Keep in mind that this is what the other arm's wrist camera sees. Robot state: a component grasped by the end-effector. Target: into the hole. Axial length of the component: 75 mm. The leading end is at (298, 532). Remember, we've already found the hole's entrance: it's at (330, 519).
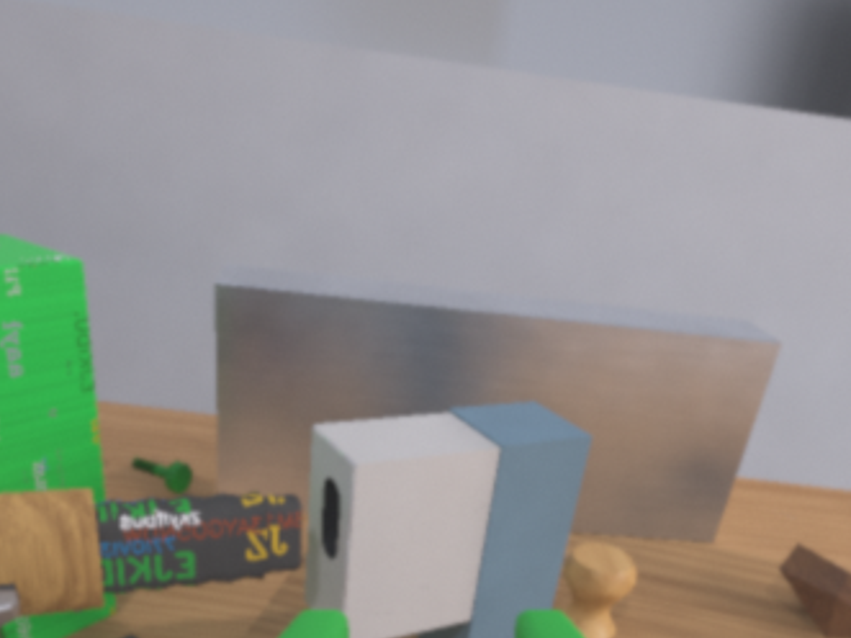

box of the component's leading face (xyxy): [293, 495, 302, 568]
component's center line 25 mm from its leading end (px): (185, 542)
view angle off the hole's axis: 67°

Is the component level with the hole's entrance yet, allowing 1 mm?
no
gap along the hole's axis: 8.7 mm
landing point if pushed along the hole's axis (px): (333, 527)
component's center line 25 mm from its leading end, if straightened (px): (188, 549)

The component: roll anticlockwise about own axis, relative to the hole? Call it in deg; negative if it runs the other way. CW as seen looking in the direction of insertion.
7

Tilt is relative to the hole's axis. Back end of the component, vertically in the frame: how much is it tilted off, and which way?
4°, up

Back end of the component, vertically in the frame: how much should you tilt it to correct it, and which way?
4°, down

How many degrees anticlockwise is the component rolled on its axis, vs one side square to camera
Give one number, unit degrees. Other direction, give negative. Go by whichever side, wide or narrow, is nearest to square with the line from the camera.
-23

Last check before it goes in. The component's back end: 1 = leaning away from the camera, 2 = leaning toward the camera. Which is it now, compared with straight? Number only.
1

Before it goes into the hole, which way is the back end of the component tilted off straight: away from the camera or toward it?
The back end is tilted 5° away from the camera.
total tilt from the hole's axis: 7°
